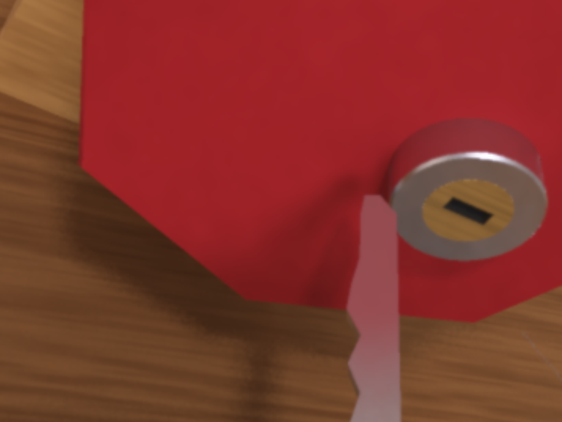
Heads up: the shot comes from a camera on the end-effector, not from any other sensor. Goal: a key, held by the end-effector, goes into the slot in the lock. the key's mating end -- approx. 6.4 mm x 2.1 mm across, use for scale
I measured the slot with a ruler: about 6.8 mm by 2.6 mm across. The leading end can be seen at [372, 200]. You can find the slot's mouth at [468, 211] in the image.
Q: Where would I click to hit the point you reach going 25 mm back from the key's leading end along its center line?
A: [370, 390]
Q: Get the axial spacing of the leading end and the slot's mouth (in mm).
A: 0.2 mm
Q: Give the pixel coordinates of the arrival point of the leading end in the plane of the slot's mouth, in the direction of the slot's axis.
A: [372, 199]
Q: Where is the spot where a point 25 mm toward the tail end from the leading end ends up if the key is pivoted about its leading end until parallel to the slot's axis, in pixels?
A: [370, 390]
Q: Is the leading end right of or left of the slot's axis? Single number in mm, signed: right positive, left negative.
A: -12.8
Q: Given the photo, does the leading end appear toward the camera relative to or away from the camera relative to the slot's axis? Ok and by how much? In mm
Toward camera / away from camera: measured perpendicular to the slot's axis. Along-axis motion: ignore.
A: Toward, 3.1 mm
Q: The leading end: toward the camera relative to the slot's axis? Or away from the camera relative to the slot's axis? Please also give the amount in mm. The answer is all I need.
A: Toward, 3.1 mm
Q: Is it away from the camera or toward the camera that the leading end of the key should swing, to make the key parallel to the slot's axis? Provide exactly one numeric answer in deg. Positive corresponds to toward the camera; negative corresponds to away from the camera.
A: 0
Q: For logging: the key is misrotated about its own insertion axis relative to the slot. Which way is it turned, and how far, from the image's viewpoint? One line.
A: counterclockwise 32 degrees
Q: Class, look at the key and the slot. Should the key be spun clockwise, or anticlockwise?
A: clockwise
